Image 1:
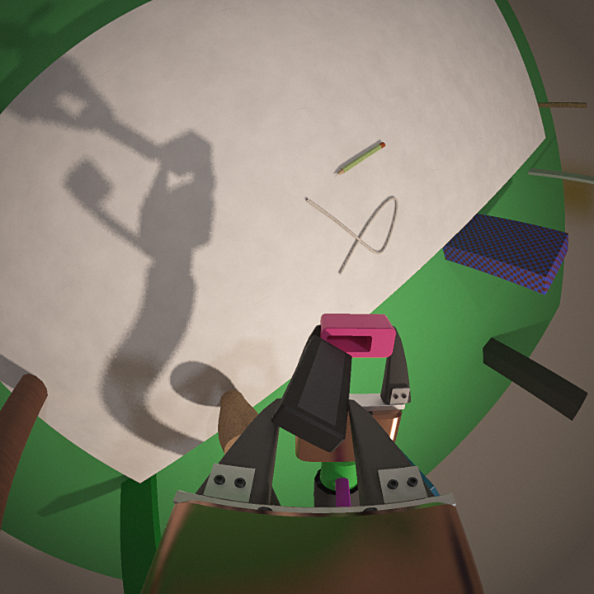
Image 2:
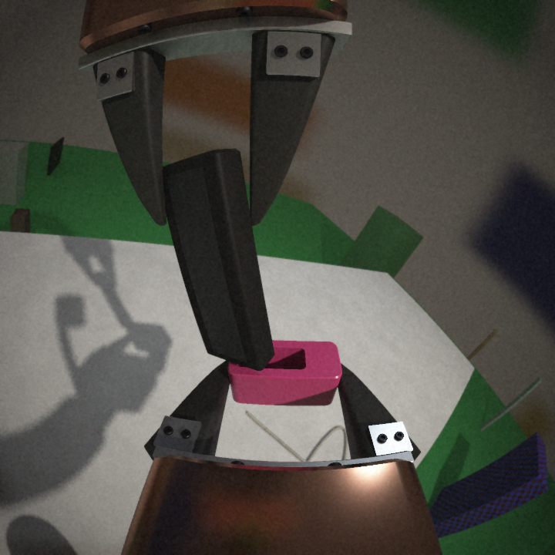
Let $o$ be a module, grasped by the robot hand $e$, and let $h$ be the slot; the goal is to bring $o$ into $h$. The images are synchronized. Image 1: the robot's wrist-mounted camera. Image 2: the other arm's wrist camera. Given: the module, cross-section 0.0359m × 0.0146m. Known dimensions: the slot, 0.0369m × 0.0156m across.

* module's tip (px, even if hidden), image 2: [240, 355]
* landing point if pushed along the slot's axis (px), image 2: [240, 361]
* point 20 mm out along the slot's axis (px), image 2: [272, 330]
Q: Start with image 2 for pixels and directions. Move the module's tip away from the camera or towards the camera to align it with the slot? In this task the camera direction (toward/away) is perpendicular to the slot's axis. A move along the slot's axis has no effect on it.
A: away
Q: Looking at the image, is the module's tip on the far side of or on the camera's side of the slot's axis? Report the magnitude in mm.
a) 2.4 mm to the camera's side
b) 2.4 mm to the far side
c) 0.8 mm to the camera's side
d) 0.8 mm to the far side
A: a
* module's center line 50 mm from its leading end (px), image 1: [320, 384]
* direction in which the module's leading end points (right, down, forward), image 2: [0.13, 0.91, 0.40]
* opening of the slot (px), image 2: [271, 357]
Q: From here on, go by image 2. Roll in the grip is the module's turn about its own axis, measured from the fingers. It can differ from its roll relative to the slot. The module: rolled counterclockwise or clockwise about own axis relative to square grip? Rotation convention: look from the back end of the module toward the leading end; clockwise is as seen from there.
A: clockwise
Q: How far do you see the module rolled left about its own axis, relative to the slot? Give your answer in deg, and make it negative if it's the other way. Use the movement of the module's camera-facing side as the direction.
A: 27
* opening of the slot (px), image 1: [349, 344]
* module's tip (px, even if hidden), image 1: [329, 351]
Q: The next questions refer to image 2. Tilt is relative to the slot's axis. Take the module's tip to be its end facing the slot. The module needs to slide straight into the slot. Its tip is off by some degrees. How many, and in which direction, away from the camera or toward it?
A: 8 degrees, toward the camera.
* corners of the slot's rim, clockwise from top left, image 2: [239, 345], [304, 348], [306, 369], [235, 366]
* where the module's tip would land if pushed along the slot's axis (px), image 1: [328, 348]
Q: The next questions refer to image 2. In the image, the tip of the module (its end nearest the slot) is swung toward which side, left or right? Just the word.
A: right
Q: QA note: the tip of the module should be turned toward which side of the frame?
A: Left
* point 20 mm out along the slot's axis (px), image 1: [352, 357]
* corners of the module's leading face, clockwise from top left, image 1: [314, 335], [350, 356], [342, 367], [307, 347]
